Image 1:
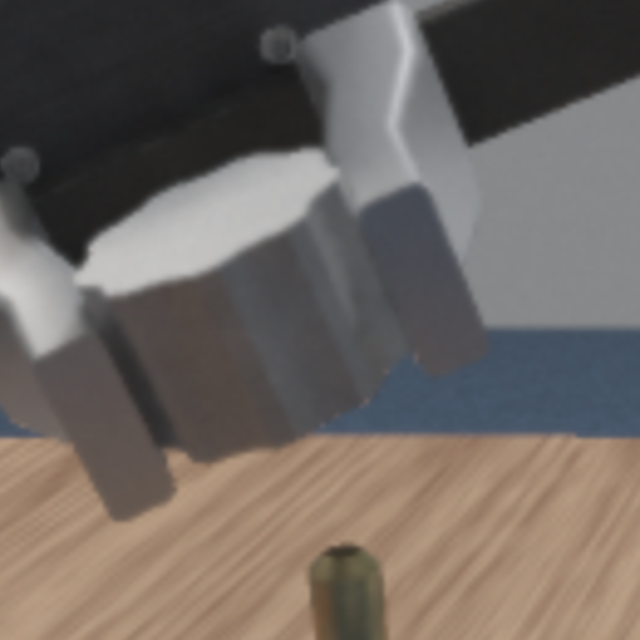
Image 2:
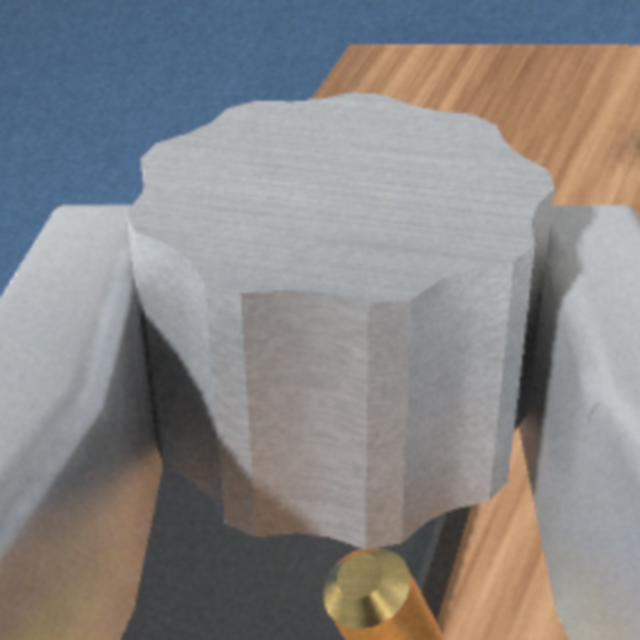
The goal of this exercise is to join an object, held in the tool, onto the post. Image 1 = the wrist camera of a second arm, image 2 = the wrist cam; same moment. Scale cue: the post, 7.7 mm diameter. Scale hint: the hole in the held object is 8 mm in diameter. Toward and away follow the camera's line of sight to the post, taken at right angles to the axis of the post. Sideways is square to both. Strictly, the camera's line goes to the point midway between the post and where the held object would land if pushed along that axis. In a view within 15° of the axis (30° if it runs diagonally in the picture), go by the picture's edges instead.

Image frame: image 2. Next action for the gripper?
Tilt the object's back end 20° to the left, pivoting on its leading end. Shift the object 4.8 mm to the left. Then slide it straight on.
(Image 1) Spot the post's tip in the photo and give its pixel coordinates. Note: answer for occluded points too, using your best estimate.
(342, 551)
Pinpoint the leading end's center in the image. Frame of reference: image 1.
(283, 386)
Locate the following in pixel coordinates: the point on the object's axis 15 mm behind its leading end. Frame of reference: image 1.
(222, 255)
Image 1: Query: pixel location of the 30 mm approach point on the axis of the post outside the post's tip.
(313, 262)
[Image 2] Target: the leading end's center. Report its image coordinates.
(340, 411)
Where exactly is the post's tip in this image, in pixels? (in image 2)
(359, 575)
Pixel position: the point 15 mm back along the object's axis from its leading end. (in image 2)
(340, 237)
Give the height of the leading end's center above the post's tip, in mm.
18.4 mm
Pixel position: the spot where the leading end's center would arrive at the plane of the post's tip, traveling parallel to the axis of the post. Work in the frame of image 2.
(409, 546)
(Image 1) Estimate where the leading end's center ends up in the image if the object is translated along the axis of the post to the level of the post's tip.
(302, 562)
